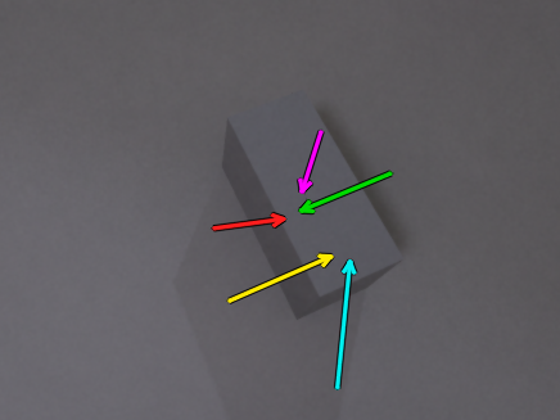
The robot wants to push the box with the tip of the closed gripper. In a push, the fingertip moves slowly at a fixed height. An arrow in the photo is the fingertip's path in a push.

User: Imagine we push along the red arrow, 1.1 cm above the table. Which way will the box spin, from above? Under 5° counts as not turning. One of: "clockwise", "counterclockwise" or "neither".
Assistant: neither
